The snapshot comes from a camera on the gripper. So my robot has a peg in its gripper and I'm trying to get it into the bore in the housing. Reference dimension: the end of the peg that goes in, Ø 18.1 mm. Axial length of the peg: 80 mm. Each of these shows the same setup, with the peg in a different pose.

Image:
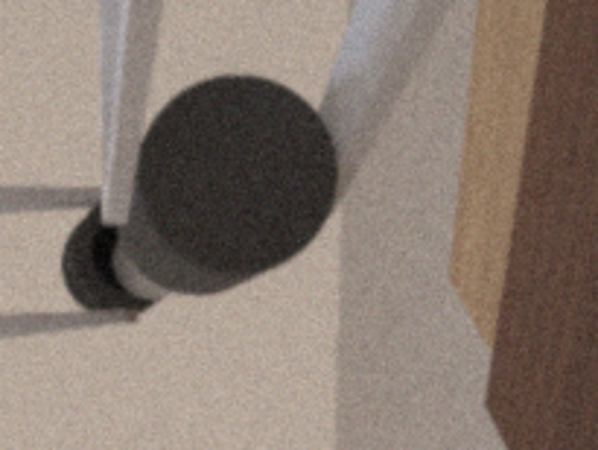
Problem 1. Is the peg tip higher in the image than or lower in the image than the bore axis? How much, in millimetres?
lower, 2.5 mm

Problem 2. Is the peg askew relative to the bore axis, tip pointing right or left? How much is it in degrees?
right, 0.2°

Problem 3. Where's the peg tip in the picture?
[152, 260]

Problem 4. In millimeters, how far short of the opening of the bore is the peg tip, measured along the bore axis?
Hard to tell when looking along the axis: roughly 0 to 11 mm. A look from the side would help.

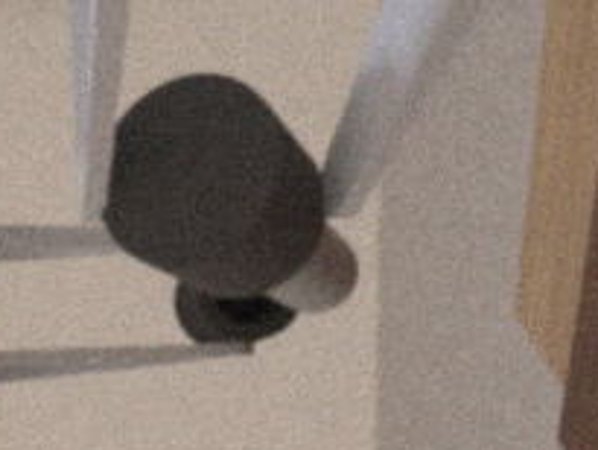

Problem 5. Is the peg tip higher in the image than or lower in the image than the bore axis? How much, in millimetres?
higher, 0.1 mm

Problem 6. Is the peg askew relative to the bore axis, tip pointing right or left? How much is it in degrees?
right, 29.4°

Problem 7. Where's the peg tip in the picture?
[315, 273]

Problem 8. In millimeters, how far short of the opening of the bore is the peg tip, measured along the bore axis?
Hard to tell when looking along the axis: roughly 13 to 36 mm. A look from the side would help.
